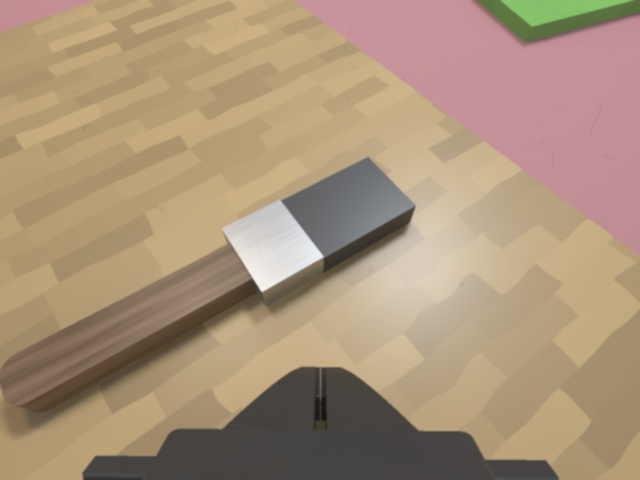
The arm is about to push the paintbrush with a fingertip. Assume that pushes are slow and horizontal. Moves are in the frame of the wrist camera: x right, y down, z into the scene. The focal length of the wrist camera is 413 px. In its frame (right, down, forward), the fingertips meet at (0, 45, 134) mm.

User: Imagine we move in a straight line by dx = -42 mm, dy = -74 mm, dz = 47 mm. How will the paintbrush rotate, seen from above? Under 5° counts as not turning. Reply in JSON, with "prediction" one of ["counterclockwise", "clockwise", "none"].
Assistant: {"prediction": "counterclockwise"}

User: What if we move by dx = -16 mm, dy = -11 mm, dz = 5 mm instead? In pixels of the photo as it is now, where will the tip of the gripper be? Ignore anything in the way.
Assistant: (273, 340)

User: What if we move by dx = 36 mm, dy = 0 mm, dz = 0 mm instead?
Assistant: (432, 378)

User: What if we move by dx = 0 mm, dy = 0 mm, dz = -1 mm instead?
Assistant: (320, 379)
